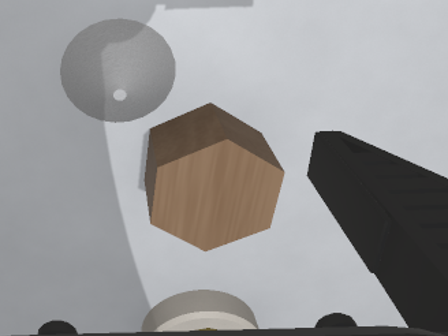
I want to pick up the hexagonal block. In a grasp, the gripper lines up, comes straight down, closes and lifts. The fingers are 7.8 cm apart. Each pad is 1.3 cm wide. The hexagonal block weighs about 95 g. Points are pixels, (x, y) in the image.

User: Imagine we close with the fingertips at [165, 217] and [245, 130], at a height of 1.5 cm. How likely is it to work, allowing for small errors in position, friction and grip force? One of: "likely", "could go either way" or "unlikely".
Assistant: could go either way
